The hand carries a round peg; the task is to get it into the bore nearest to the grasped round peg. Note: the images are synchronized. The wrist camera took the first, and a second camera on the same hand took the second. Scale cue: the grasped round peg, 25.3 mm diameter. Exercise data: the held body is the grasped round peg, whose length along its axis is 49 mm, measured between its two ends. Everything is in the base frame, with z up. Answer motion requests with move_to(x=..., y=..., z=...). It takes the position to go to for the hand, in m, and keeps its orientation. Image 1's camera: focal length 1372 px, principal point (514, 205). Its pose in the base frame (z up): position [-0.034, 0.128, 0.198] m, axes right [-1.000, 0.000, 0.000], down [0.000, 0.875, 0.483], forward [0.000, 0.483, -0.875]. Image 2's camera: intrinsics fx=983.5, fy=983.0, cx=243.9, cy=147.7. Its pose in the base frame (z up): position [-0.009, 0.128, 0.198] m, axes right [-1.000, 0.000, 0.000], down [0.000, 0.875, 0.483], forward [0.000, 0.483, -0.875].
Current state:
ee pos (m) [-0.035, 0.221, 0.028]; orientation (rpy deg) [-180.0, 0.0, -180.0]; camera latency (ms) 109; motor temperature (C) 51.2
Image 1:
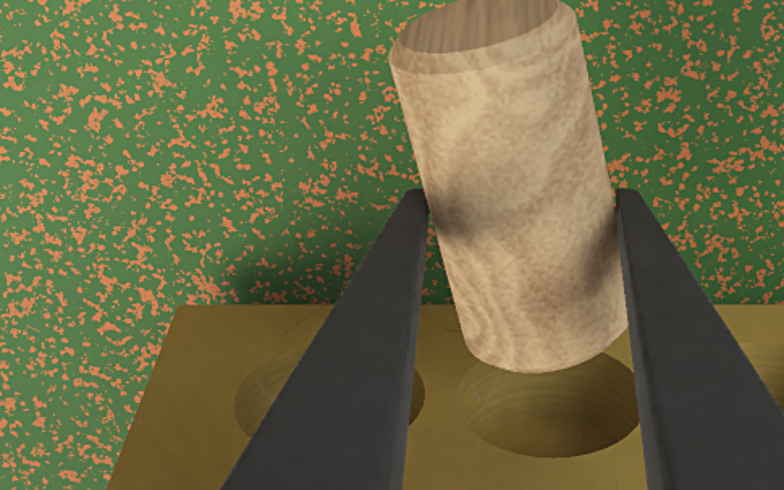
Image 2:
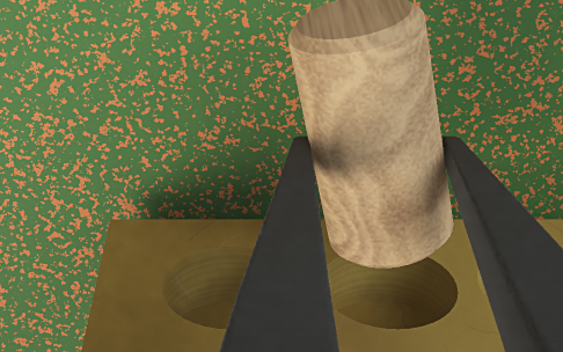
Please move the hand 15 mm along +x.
move_to(x=-0.020, y=0.221, z=0.028)
